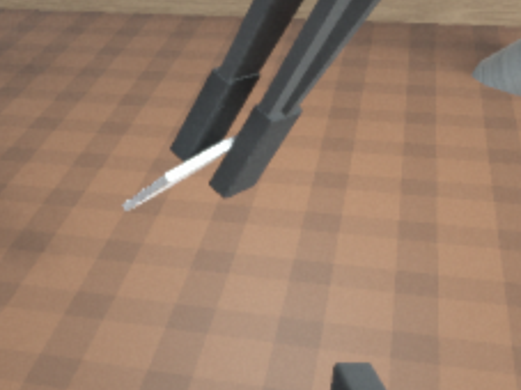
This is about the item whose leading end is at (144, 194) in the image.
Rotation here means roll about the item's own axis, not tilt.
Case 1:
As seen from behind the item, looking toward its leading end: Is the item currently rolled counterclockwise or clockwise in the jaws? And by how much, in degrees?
counterclockwise, 24.1 deg
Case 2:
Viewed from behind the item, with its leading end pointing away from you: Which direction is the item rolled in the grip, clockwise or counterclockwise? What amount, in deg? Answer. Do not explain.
counterclockwise, 24.1 deg
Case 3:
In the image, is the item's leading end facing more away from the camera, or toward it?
toward
